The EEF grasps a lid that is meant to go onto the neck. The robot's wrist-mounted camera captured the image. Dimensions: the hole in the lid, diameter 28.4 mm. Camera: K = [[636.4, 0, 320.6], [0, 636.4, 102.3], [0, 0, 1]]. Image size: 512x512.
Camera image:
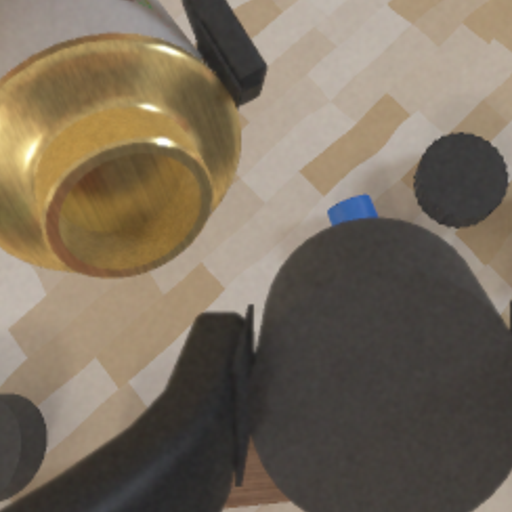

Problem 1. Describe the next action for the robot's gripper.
Swing the lid's rear end 15.5 degrees to the right and 31.3 degrees further from the camera, pivoting on its leading end. Move the lid 23.2 mm to the left and 16.7 mm nearer to the camera. Then guide it straight on.
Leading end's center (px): [374, 325]
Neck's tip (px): [133, 213]
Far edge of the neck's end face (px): [167, 262]
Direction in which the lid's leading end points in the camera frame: [0.00, -0.11, 0.99]
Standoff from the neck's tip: 29.9 mm
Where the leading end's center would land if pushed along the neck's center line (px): [290, 208]
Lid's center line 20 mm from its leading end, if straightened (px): [458, 442]
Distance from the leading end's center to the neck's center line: 28.6 mm
